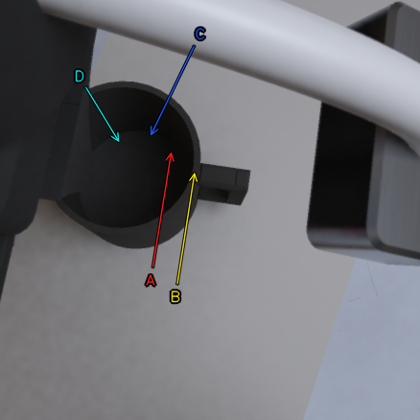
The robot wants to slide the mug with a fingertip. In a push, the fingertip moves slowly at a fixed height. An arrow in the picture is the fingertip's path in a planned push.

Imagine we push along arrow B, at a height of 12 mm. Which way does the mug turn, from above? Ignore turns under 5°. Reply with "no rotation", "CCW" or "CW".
CCW
